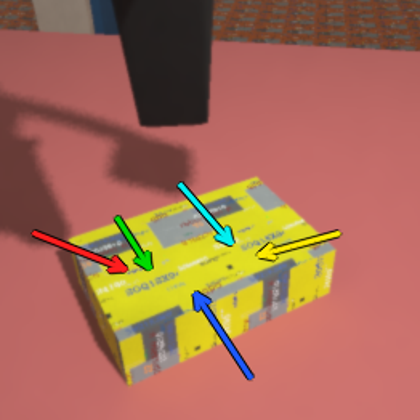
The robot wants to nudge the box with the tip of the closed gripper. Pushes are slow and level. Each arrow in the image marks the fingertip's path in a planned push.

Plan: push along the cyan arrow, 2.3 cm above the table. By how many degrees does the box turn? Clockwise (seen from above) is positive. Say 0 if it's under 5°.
29
